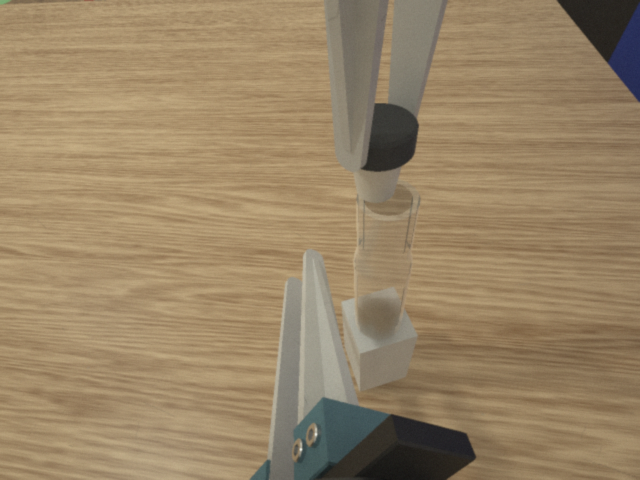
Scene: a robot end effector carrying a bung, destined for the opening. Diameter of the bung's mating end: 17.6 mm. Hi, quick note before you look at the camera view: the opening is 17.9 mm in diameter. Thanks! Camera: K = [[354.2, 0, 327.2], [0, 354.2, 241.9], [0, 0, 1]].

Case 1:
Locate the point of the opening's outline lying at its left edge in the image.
[363, 197]
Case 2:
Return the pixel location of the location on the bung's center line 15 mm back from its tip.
[377, 156]
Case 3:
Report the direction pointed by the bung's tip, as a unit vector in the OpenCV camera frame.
[0.07, 0.64, 0.77]
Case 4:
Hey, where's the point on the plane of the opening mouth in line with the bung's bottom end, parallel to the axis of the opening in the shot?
[375, 191]
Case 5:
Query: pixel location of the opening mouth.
[388, 198]
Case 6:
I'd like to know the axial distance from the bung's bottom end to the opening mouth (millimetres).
1
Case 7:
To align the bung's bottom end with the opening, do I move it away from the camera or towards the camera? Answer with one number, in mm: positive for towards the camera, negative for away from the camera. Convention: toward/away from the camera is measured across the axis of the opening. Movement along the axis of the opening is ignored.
3
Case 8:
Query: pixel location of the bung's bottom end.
[375, 189]
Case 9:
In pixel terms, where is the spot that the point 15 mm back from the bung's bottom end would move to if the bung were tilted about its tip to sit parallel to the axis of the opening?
[377, 156]
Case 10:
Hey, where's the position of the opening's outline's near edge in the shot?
[387, 215]
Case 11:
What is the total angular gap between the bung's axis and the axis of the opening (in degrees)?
0
